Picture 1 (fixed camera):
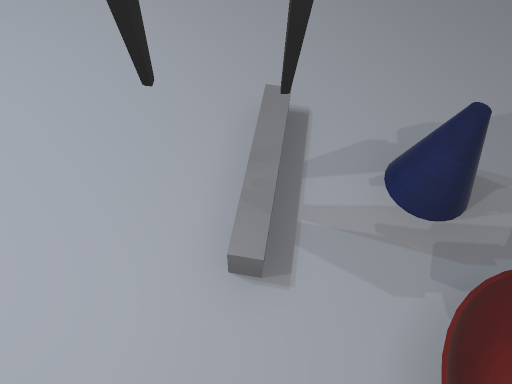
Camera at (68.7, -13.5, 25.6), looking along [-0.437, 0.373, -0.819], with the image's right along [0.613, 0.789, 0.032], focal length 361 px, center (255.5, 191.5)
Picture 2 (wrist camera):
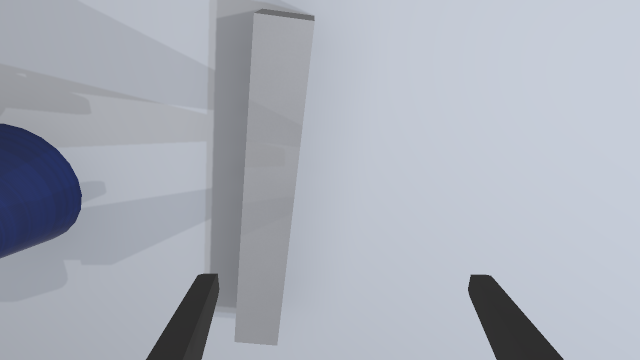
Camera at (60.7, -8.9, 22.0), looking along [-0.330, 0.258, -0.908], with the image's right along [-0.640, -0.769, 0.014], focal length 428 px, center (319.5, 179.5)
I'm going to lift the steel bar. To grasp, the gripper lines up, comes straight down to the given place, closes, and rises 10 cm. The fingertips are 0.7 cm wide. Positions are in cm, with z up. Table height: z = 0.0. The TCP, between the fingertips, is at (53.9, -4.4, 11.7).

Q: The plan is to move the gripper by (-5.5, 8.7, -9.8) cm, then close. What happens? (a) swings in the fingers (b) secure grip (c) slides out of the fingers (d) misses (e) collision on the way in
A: a
